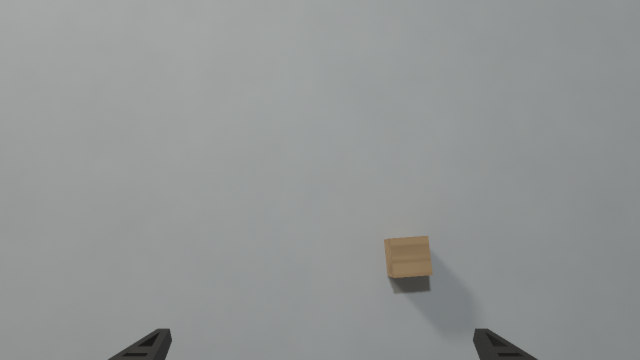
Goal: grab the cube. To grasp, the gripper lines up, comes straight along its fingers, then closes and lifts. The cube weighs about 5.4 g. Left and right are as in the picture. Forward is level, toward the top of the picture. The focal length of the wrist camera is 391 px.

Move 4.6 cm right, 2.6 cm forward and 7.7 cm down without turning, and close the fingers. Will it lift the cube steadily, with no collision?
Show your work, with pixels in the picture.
Open fingertips: (307, 256) and (500, 256)
Their height above the table: 1.1 cm
Way in: clear.
The fingers overlap it by 1.4 cm from their tips.
Width at the pads: 2.0 cm
Once gripped, the pads press on it head-on.
Weight: about 5.4 g
Center of mass: (407, 256)
The pads can hold that.
Answer: Yes

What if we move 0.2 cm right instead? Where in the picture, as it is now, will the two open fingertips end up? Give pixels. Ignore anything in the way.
(175, 334) and (478, 334)
